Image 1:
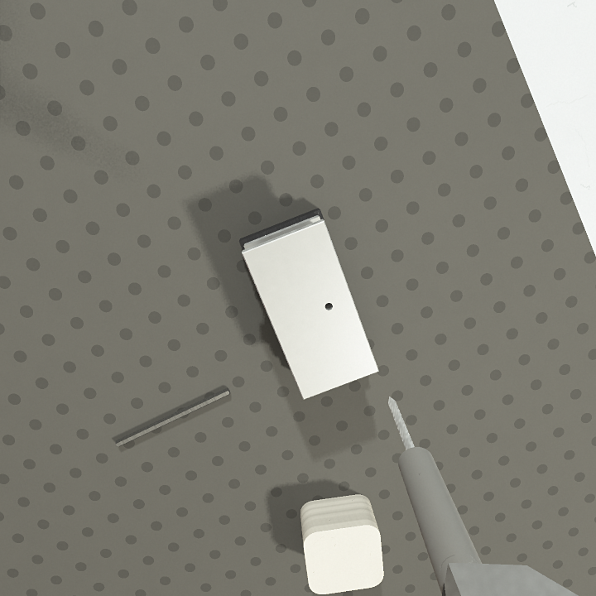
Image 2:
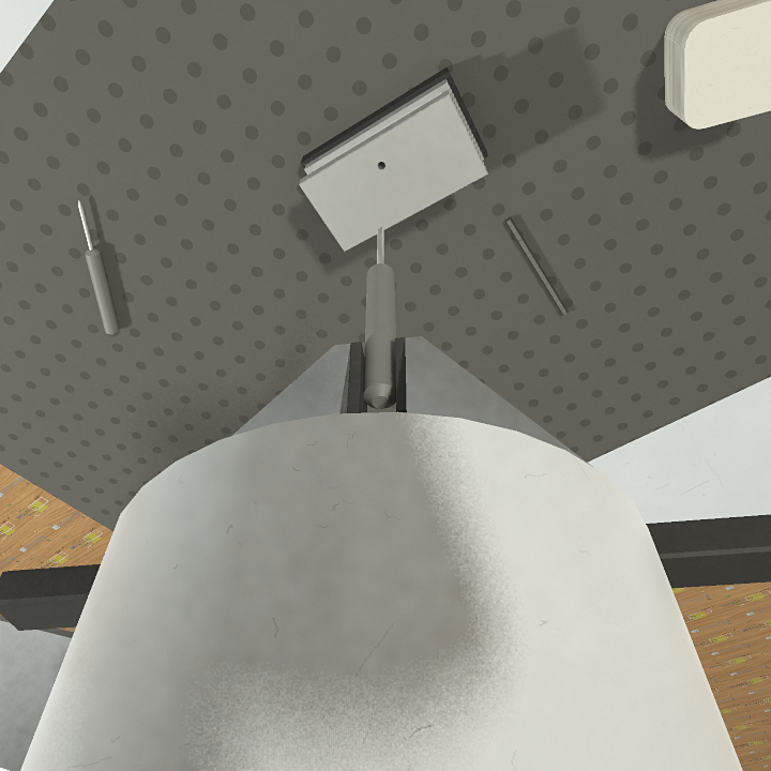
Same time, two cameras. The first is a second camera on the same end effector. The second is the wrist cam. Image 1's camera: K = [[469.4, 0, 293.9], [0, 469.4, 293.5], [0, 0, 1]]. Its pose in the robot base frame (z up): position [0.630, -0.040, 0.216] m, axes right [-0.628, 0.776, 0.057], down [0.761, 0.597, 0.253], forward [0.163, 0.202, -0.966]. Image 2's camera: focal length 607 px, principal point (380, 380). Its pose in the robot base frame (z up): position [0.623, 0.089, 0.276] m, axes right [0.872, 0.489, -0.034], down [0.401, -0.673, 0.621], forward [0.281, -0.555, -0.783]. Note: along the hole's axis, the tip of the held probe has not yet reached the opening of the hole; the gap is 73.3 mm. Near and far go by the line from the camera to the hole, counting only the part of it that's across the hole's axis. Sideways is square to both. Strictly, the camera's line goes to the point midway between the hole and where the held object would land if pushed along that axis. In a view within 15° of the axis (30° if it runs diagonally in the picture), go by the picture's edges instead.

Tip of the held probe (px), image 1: (389, 397)
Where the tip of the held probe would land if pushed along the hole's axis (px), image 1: (344, 314)
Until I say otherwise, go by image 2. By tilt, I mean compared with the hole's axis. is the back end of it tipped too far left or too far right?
right
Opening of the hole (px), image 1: (328, 306)
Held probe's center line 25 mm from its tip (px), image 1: (413, 455)
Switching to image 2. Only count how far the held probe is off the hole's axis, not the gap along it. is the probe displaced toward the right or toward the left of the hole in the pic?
toward the right
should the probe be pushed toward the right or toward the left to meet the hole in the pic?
toward the left
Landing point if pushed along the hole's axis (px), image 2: (387, 147)
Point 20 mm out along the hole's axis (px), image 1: (335, 321)
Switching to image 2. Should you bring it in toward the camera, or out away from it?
Out away from it
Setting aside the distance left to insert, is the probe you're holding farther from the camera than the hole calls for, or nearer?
Nearer
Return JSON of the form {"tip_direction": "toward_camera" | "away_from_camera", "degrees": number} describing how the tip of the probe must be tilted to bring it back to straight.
{"tip_direction": "away_from_camera", "degrees": 2.8}
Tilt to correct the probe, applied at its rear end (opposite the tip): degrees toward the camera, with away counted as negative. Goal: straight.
2.8°
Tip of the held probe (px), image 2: (380, 226)
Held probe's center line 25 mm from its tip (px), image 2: (380, 271)
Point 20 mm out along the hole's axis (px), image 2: (379, 184)
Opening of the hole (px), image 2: (381, 165)
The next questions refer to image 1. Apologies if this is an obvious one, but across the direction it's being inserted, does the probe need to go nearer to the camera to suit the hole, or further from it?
nearer
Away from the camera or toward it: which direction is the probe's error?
Away from the camera.
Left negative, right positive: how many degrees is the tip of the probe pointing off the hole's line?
3.5°
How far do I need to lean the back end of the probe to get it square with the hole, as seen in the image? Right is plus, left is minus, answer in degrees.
3.5°
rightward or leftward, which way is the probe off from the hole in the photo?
rightward
